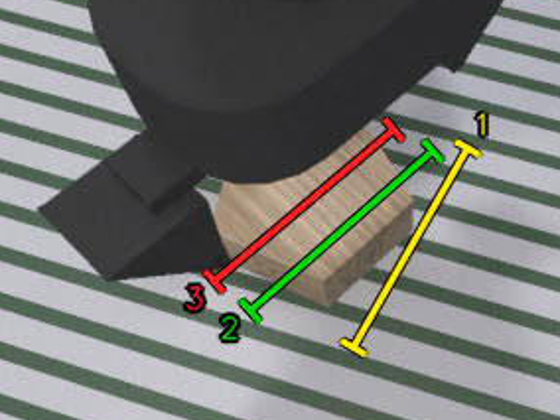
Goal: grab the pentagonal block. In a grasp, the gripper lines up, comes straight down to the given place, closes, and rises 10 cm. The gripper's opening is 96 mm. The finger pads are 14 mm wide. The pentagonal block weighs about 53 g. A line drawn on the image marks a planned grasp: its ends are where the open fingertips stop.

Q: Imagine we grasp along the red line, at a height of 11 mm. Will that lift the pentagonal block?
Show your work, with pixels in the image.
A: Open fingertips: (214, 281) and (393, 129)
Way in: clear.
The fingers overlap it by 13 mm from their tips.
Width at the pads: 73 mm
Once gripped, the pads press on it about 20° from head-on.
Weight: about 53 g
Center of mass: (312, 203), 2 mm horizontally from the middle of where it's gripped
The pads can hold that.
Answer: Yes
